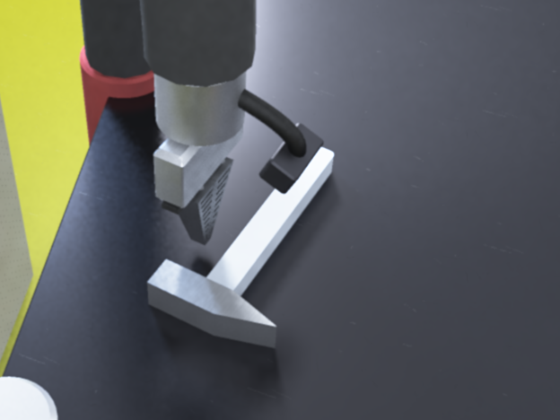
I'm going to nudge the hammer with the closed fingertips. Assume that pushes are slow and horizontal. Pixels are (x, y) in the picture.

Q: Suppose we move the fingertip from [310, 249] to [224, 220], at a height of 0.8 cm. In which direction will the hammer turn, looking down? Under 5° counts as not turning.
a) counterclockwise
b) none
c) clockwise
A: a
